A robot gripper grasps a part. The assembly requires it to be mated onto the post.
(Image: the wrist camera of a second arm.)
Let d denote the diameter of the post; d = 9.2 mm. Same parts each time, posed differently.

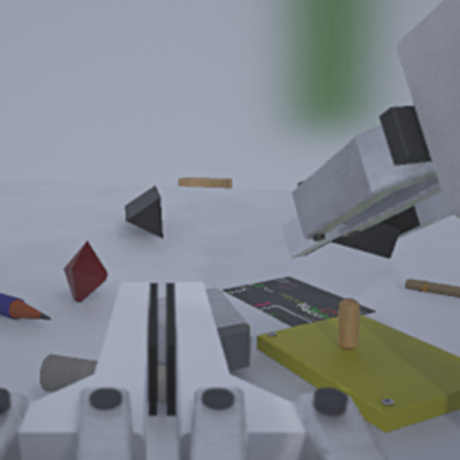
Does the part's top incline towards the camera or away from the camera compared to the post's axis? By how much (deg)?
14 degrees away
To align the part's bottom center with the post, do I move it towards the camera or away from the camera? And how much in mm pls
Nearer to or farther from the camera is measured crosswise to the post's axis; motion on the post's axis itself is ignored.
1.4 mm away
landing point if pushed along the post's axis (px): (341, 300)
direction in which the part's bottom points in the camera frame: [-0.27, 0.95, 0.15]

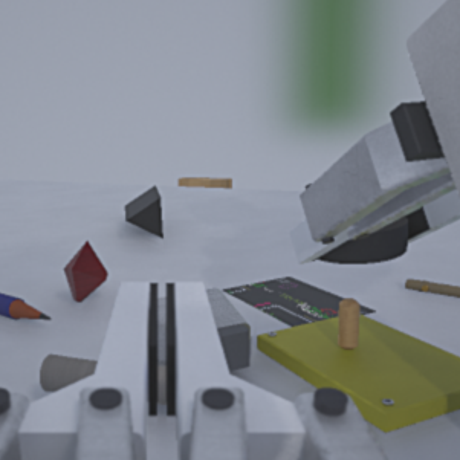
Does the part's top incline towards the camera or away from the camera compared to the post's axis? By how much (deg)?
2 degrees towards
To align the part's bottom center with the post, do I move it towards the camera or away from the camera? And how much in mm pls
1.8 mm away
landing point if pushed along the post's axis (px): (354, 301)
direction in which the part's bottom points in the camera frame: [0.11, 0.94, 0.32]

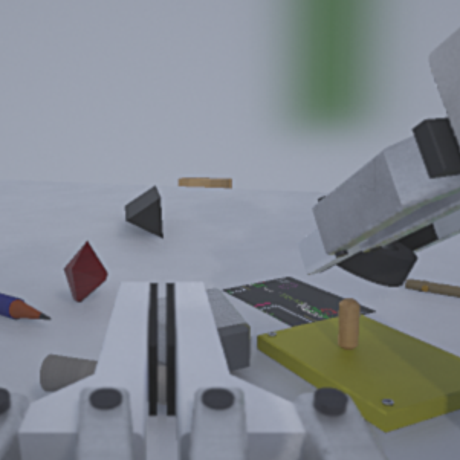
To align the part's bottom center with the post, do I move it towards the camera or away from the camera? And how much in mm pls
3.7 mm away
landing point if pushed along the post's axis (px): (355, 302)
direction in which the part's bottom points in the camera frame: [-0.34, 0.85, 0.39]

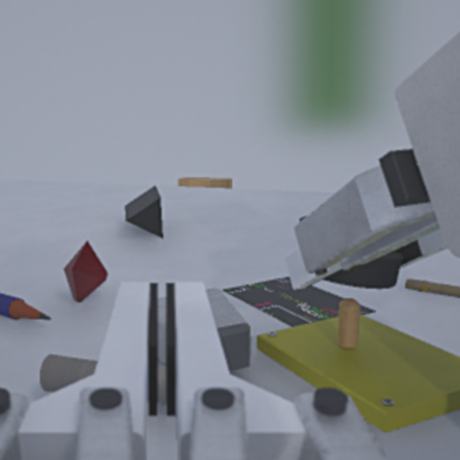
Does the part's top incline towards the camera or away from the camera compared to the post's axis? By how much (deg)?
6 degrees away
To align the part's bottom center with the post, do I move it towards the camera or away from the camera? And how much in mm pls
0.6 mm away
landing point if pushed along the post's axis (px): (346, 300)
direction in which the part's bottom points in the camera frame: [-0.12, 0.96, 0.25]

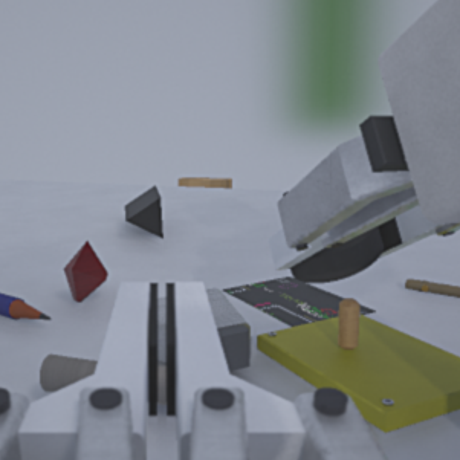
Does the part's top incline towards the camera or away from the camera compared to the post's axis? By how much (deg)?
12 degrees towards
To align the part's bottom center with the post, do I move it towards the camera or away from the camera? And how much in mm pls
2.5 mm towards
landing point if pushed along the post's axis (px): (335, 297)
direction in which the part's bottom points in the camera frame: [0.39, 0.84, 0.38]

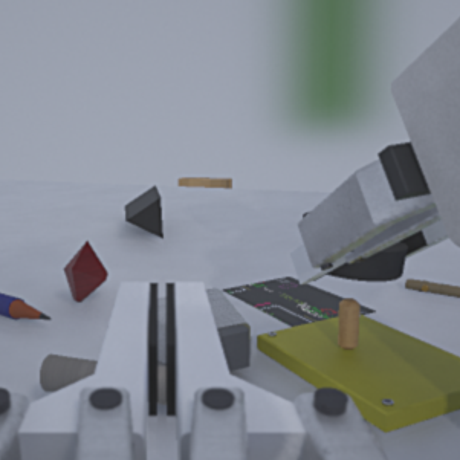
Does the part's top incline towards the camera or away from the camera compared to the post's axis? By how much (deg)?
3 degrees away
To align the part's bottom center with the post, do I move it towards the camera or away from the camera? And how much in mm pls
3.0 mm towards
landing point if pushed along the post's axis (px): (352, 297)
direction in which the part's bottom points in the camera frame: [-0.06, 0.95, 0.29]

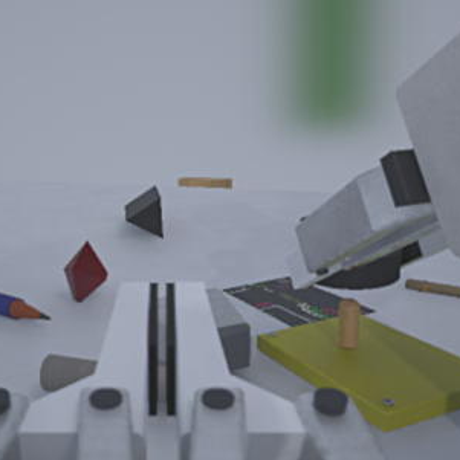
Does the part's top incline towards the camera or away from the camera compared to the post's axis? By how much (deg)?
0 degrees
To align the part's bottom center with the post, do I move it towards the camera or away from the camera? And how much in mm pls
0.0 mm
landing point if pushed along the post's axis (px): (349, 299)
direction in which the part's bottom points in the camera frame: [0.06, 0.95, 0.30]

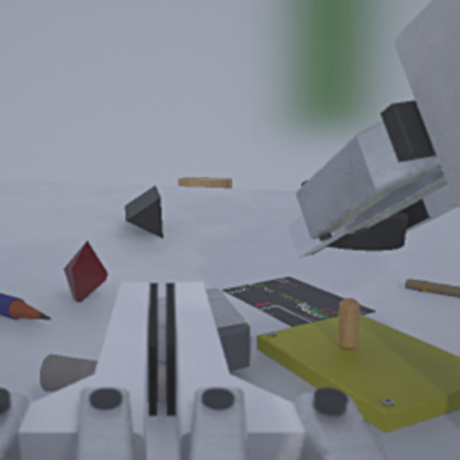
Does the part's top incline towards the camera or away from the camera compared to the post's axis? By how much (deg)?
4 degrees away
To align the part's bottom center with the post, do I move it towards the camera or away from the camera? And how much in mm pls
1.4 mm away
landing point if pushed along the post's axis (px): (351, 300)
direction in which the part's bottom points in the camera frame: [-0.02, 0.97, 0.25]
